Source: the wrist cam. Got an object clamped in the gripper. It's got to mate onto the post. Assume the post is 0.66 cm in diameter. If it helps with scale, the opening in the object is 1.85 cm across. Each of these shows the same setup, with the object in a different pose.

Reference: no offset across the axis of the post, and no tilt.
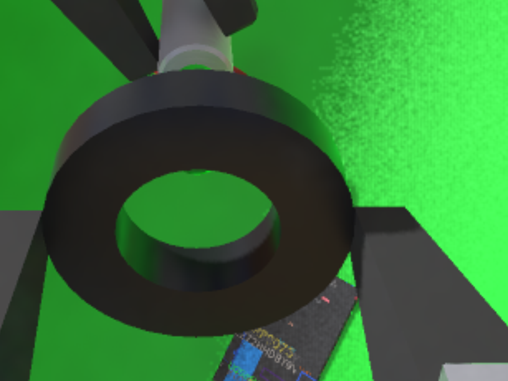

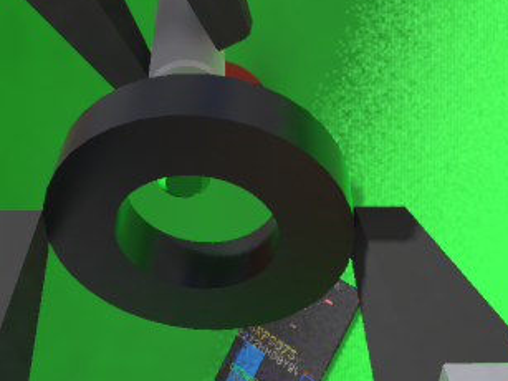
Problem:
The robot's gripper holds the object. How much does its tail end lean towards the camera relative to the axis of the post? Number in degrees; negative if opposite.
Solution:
-4
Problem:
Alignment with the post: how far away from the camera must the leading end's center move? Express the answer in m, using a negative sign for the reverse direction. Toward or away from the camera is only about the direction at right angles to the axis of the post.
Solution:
0.0009
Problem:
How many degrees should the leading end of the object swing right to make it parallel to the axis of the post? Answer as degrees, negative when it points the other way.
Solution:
-5
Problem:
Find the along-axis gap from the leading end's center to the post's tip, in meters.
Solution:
0.0022

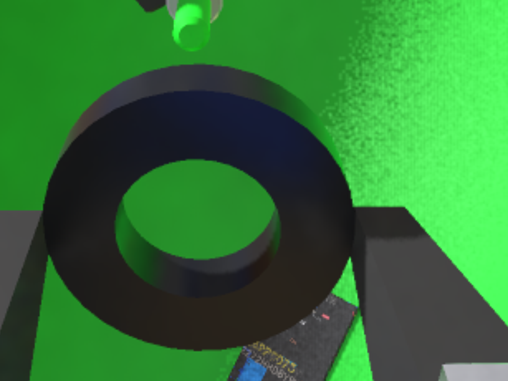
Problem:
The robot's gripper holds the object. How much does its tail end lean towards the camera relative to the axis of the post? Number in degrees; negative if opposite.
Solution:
0
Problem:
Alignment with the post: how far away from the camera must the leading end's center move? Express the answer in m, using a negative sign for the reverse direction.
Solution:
-0.0024
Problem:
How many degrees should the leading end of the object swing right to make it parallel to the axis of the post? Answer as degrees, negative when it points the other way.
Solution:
0
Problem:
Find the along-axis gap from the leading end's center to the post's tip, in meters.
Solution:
0.0479

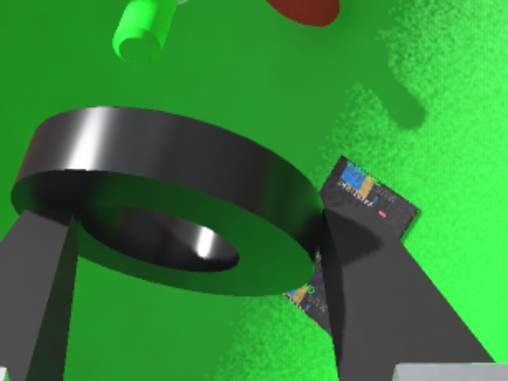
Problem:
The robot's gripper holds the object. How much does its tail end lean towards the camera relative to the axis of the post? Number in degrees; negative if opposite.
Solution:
-19
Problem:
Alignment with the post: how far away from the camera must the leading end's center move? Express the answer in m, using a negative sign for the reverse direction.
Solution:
-0.0024
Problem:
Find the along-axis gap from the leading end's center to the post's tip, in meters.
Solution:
0.0181

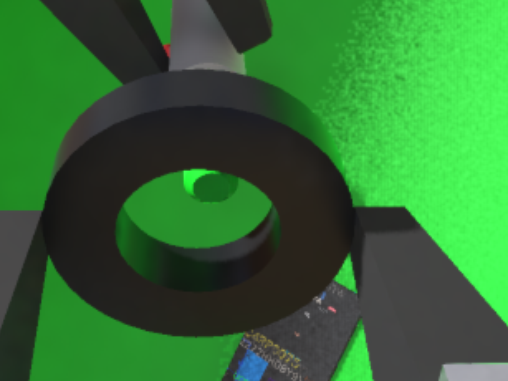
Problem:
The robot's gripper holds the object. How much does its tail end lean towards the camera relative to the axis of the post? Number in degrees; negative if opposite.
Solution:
0
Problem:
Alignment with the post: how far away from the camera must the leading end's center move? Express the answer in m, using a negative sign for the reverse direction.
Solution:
-0.0004
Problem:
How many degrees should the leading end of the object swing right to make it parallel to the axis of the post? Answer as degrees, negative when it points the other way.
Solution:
0
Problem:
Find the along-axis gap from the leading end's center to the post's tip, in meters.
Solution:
0.0002

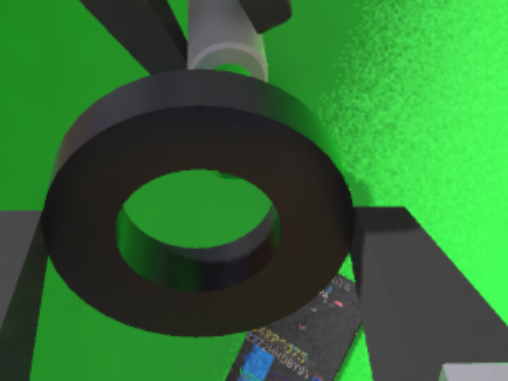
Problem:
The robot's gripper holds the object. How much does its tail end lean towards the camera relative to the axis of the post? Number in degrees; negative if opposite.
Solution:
0
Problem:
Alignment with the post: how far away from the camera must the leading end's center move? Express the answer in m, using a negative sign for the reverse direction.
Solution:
-0.0027
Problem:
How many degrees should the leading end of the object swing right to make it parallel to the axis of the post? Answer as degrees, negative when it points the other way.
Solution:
0
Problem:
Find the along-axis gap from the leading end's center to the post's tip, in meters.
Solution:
0.0014

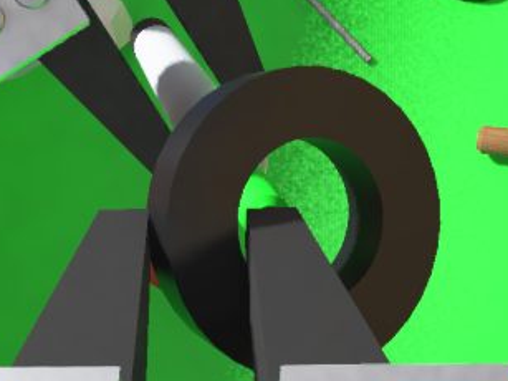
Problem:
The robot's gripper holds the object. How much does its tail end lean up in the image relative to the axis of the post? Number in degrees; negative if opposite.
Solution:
18
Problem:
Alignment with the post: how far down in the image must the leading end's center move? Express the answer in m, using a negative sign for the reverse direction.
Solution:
0.0040
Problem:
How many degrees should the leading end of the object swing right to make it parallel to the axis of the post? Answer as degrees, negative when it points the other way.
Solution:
11
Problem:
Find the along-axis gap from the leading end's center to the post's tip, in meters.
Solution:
0.0063
